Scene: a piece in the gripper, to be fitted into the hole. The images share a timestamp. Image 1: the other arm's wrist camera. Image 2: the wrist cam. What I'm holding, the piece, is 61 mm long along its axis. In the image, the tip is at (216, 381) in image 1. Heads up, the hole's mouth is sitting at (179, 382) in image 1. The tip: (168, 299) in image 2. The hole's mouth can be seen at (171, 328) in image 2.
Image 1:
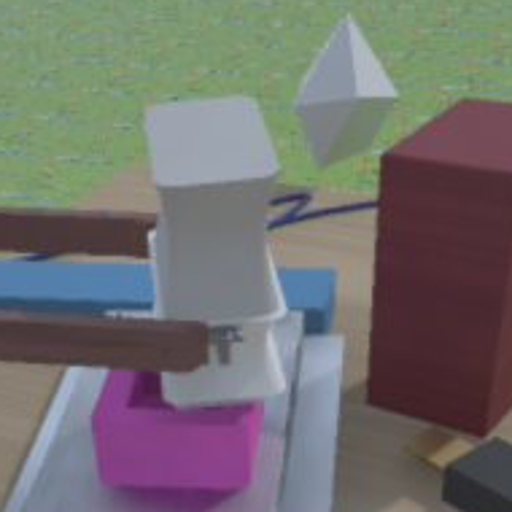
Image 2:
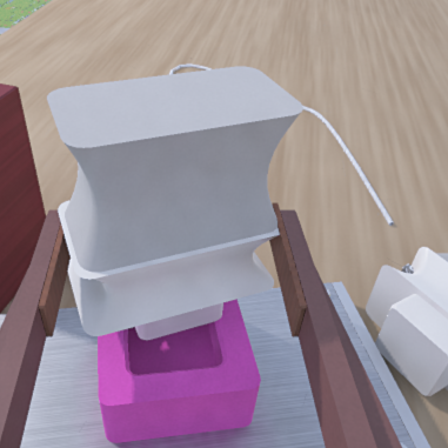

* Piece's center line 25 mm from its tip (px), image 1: (213, 290)
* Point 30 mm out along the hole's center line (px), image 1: (171, 271)
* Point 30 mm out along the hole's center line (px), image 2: (172, 247)
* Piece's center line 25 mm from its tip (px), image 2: (170, 233)
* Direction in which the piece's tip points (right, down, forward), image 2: [-0.02, 0.78, 0.62]
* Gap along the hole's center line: 0.5 mm
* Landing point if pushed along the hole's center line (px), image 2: (168, 300)
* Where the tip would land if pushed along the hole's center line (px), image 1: (216, 383)
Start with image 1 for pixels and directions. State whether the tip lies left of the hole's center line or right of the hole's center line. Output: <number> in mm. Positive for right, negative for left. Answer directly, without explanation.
9.5
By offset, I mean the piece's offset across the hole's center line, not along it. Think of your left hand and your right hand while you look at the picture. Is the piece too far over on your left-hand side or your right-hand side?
It's too far over on the right-hand side.
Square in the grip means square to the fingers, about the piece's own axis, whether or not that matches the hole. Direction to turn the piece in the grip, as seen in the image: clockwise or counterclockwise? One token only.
clockwise
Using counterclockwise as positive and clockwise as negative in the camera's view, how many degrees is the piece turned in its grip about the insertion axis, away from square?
+19.7°
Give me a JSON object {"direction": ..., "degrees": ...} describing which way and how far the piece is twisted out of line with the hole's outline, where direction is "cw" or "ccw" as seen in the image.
{"direction": "ccw", "degrees": 12.6}
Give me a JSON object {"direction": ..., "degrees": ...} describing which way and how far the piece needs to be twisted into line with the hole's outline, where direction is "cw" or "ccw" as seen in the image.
{"direction": "cw", "degrees": 12.6}
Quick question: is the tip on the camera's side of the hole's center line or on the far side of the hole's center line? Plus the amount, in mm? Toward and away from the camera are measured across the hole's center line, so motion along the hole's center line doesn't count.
1.9 mm to the camera's side
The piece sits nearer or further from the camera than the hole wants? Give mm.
Nearer, 1.9 mm.
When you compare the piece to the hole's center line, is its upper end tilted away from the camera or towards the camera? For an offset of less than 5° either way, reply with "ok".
ok
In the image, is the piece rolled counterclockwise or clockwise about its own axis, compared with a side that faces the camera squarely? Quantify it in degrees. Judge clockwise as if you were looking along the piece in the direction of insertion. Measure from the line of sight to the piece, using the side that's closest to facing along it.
4.4° counterclockwise
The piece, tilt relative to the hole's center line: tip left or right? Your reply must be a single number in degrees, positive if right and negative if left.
-0.3
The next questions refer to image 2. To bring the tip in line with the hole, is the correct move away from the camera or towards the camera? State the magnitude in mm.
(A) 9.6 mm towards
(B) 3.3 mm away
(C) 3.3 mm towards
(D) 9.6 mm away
A
